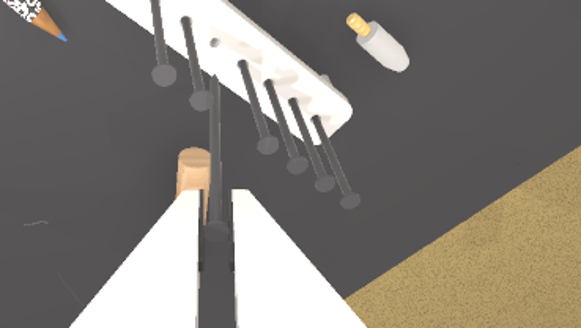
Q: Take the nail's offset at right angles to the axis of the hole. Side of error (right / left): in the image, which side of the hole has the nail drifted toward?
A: Left
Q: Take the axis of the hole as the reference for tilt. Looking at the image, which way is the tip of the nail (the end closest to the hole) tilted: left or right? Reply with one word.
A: right
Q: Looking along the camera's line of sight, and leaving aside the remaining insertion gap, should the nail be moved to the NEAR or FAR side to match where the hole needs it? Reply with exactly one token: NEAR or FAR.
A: NEAR
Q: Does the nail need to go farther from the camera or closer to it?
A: Closer to the camera, by 2.2 mm.
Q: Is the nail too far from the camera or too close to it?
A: Too far from the camera, by 2.2 mm.
